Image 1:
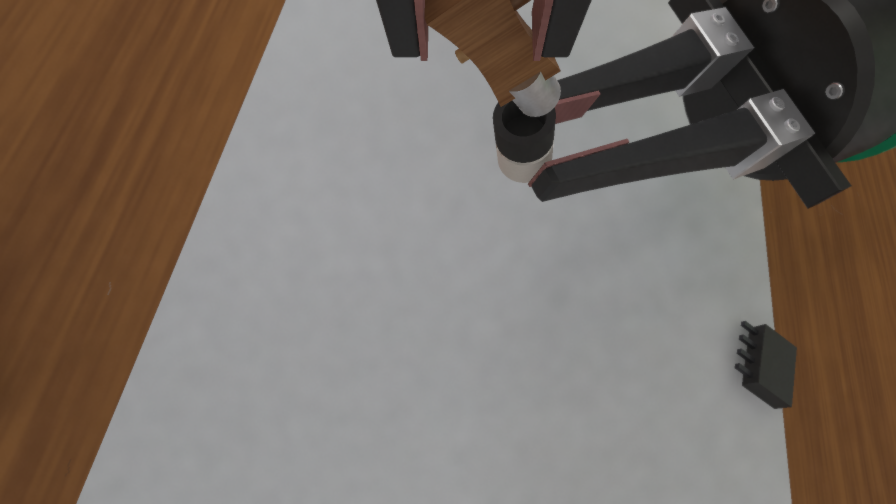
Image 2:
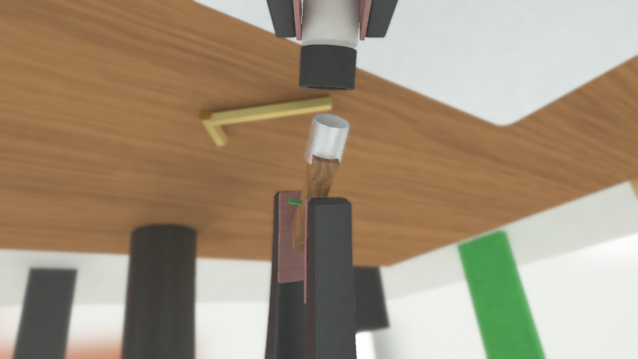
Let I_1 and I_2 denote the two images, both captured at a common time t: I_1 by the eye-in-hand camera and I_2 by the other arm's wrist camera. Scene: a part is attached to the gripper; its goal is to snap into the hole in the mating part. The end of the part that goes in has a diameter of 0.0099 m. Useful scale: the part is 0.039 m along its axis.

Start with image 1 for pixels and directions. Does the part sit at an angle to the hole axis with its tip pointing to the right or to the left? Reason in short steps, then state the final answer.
Tip at (539, 97)
30 mm back along its center line: (479, 16)
If it were straight, that would be at (543, 2)
The difference has a component of 63.8 px to the left
At about 5.76 px/mm, that's 63.8 / 5.76 = 11.1 mm
Its tail end leans asin(11.1 / 30) = 22° that way, so its tip points to the right
=> right

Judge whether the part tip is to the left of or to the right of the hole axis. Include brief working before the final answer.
Tip at (539, 97), hole at (524, 116)
Gap along the axis ≈ 8.6 mm
Pushed straight in, it lands at (539, 116)
Its miss has a component of 15.2 px to the right
Scale that way ≈ 4.26 px/mm
Offset = 15.2 / 4.26 = 3.6 mm
=> right
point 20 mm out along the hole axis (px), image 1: (523, 66)
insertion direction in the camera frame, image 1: [0.14, 0.28, 0.95]
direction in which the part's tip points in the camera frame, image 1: [0.49, 0.25, 0.83]
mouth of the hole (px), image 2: (326, 87)
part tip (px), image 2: (331, 120)
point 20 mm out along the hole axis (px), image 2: (322, 162)
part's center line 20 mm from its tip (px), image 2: (315, 185)
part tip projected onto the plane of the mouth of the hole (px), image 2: (333, 87)
